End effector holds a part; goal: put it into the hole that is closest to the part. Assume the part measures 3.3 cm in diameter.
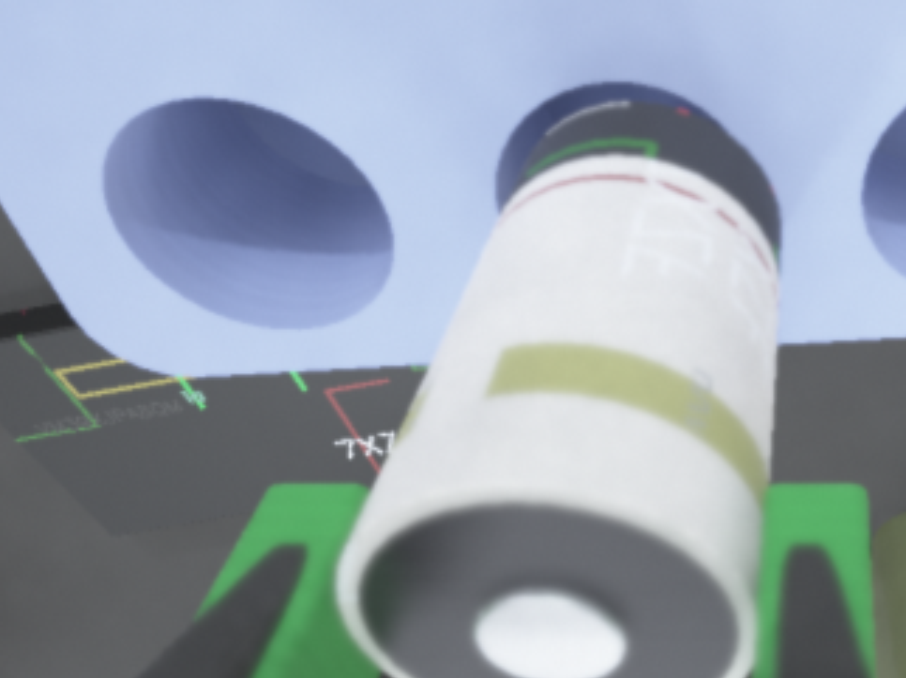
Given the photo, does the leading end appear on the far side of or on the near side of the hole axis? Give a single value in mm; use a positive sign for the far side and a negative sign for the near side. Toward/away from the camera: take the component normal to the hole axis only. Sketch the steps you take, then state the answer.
Leading end at [650, 226], hole at [628, 206]
Gap along the axis ≈ 6.6 mm
Pushed straight in, it lands at [652, 199]
Its miss has a component of 10.0 px to the near side
Scale that way ≈ 6.79 px/mm
Offset = 10.0 / 6.79 = 1.5 mm
=> -1.5
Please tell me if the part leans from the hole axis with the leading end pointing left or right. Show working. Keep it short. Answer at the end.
Leading end at [650, 226]
50 mm back along its center line: [578, 526]
If it were straight, that would be at [629, 524]
The difference has a component of 50.8 px left
At about 11.65 px/mm, that's 50.8 / 11.65 = 4.4 mm
Its rear end leans asin(4.4 / 50) = 5° that way, so its leading end points right
=> Right
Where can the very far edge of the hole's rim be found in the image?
[620, 310]
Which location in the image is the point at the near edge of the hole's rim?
[638, 83]
